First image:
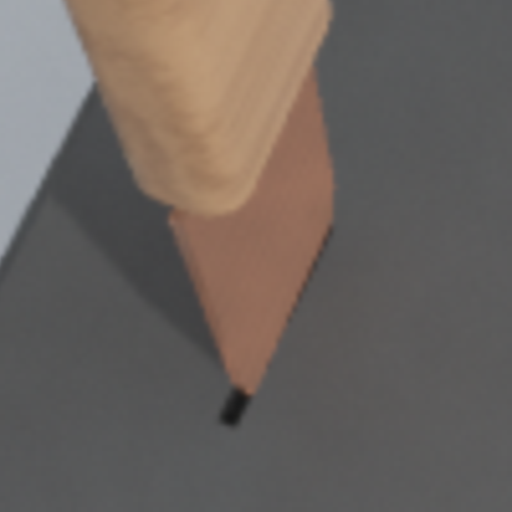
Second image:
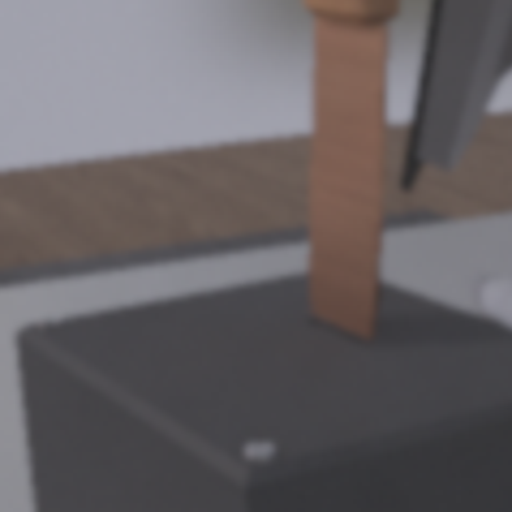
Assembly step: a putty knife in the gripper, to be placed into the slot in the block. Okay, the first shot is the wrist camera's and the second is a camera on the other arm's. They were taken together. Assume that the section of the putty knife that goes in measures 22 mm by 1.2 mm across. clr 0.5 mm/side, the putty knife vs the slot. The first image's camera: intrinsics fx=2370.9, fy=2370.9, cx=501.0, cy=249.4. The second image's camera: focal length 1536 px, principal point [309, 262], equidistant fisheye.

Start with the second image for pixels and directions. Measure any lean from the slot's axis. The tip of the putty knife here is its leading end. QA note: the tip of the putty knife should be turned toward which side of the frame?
Right

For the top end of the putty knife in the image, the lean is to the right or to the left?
right

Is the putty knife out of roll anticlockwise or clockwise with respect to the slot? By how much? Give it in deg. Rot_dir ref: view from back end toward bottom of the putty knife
2° anticlockwise

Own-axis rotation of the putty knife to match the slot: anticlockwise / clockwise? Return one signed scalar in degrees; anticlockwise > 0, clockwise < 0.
-2

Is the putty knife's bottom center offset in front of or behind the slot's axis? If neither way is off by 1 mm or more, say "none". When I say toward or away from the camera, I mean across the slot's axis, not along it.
In front

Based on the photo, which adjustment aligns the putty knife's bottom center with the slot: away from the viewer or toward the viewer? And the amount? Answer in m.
0.0019 m away

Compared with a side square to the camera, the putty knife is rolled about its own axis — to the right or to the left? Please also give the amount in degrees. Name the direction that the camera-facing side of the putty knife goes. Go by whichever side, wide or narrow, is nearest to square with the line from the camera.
34° right
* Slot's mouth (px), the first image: [276, 322]
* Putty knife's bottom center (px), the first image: [290, 306]
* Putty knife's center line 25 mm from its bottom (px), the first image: [268, 225]
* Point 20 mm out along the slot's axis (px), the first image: [266, 273]
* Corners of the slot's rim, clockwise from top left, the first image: [315, 217], [334, 226], [236, 429], [216, 420]
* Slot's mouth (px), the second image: [341, 332]
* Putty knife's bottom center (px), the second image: [341, 326]
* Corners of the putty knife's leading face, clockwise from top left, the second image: [312, 313], [315, 313], [372, 339], [370, 339]
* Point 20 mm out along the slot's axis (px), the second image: [336, 227]
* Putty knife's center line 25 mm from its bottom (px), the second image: [345, 193]
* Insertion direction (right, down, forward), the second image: [0.05, 0.97, 0.24]
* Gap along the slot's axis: 0.0019 m
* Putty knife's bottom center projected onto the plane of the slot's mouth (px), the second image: [342, 335]
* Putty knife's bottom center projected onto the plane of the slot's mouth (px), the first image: [291, 310]

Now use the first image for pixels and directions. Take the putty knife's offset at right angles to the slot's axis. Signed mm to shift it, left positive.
1.4 mm

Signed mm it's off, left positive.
-1.4 mm

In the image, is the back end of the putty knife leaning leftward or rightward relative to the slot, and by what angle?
Leftward, 2°

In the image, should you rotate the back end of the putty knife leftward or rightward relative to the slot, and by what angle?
Rightward, 2°
